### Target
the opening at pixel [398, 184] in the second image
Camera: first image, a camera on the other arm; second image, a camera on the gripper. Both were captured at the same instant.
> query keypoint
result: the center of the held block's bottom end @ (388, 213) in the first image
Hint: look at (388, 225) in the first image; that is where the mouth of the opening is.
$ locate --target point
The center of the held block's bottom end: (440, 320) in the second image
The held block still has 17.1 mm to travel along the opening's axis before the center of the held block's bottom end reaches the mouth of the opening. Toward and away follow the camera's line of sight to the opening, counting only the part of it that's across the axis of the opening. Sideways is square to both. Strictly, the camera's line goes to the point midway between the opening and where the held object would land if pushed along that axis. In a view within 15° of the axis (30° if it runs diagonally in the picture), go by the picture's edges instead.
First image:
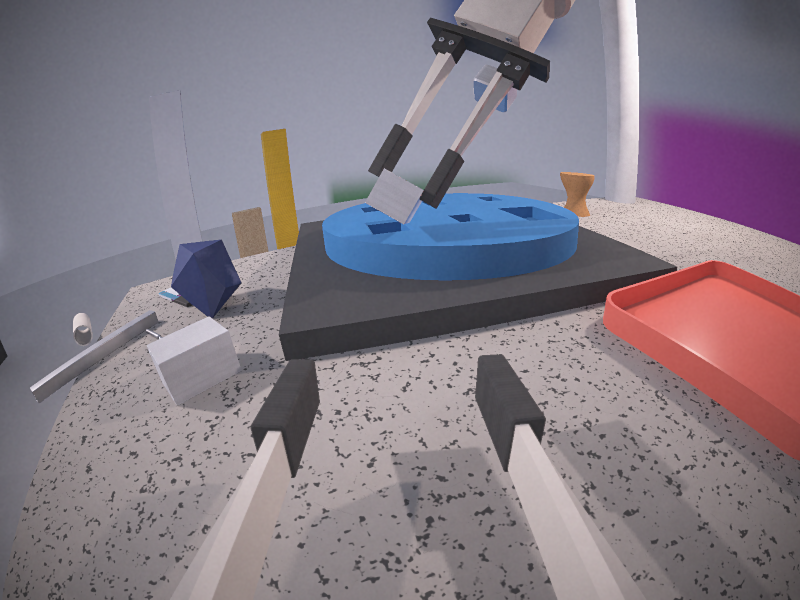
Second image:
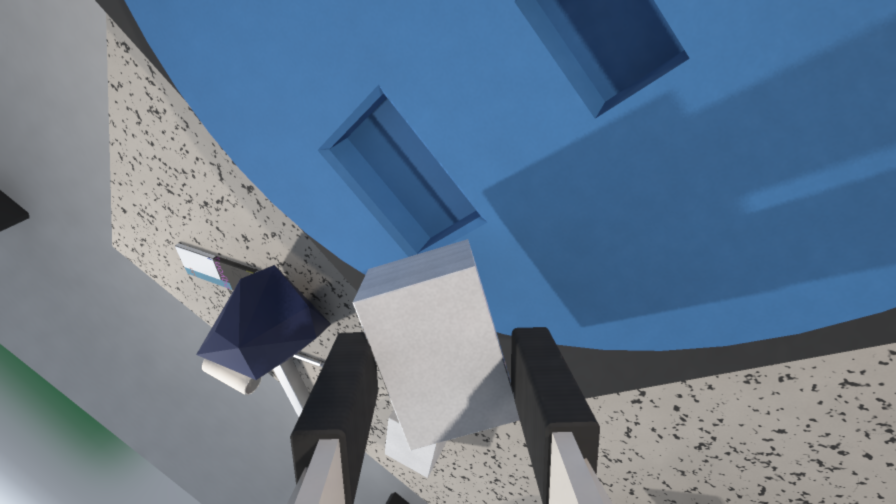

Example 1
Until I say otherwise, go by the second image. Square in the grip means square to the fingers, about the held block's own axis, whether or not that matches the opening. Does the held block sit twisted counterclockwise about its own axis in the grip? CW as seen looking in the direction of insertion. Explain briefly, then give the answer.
Across its leading end, its midline runs from (392, 334) to (488, 306)
Square in the fingers, that would run from (389, 321) to (490, 318)
So it's rolled about 16° counterclockwise
Answer: Yes

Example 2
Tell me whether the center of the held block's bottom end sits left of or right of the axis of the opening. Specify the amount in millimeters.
Right, 34.5 mm

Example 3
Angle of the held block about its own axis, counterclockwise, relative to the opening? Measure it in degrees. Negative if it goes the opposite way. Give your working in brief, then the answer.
Across its leading end, its midline runs from (392, 334) to (488, 306)
Matched to the opening, that would run from (401, 349) to (479, 290)
So it's rolled about 22° clockwise
Answer: -22

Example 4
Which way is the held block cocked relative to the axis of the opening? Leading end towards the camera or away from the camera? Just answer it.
Away

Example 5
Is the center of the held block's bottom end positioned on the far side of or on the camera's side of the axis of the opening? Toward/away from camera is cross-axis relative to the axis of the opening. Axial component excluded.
Far side

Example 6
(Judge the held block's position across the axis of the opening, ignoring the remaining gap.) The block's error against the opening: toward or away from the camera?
Away

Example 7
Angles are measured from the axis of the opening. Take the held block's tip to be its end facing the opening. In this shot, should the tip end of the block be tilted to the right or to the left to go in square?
It should be tilted to the right.
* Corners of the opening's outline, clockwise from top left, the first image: (366, 223), (400, 219), (412, 229), (374, 233)
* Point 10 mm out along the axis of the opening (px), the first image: (387, 213)
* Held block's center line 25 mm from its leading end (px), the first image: (406, 182)
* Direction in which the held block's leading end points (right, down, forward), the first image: [-0.49, 0.83, 0.27]
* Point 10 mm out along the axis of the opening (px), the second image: (380, 200)
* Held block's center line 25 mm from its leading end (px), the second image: (440, 363)
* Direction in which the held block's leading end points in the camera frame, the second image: [-0.02, -0.27, 0.96]
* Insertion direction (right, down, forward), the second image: [0.43, -0.55, 0.72]
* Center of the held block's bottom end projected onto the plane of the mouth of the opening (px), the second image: (464, 284)
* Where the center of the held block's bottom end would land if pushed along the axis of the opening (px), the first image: (390, 237)
